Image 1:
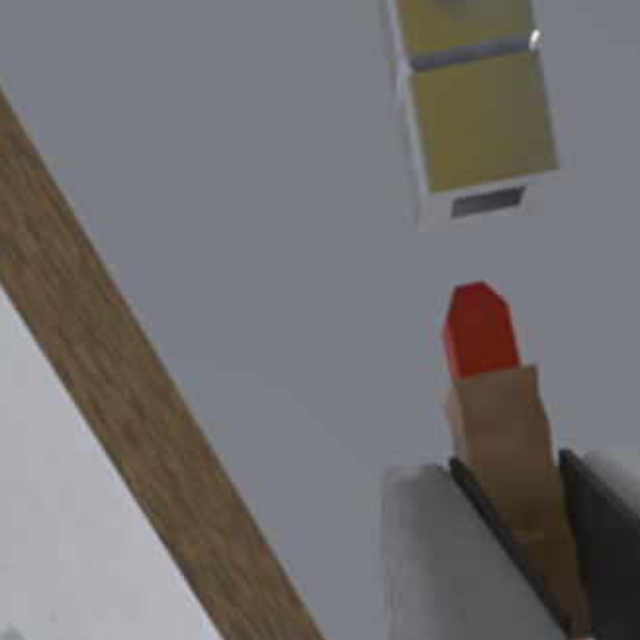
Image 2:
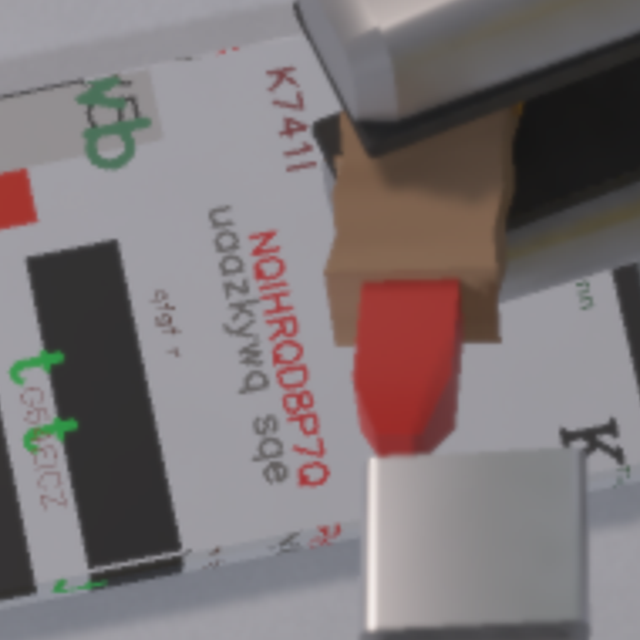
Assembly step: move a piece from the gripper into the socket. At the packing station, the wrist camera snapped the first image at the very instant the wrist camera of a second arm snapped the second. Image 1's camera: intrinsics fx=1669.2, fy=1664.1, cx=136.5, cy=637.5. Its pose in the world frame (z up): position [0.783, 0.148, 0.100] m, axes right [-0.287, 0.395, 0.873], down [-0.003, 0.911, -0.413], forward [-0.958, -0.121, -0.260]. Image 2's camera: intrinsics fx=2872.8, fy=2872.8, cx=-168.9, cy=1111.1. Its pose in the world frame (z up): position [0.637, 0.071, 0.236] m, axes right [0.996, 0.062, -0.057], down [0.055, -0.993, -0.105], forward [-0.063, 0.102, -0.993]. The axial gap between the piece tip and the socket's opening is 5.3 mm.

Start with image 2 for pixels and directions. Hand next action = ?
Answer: Tilt the piece's rear end 4° left, pivoting on its tip. Turn it 2° counterclockwise, as seen from its rear end. Move the piece 3 mm right and 2 mm to the near side. Then slide it straight in.
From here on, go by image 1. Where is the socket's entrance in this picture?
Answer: [487, 202]
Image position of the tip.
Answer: [467, 288]
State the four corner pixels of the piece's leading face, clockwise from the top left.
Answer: [454, 286], [483, 280], [480, 289], [451, 295]
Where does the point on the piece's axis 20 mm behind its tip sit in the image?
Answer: [521, 542]
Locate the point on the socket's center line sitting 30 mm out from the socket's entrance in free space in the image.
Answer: [557, 600]
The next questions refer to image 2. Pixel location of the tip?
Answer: [400, 447]
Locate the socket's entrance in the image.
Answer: [473, 513]
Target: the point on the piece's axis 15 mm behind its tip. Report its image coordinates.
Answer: [425, 185]
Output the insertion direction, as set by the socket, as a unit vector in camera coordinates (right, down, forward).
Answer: [-0.07, 0.93, -0.35]
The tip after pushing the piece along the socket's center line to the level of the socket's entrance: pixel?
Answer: [399, 541]
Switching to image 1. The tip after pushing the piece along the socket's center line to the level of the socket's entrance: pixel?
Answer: [455, 220]
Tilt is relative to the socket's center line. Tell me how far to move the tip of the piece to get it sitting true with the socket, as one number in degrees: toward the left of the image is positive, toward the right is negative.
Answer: -2°
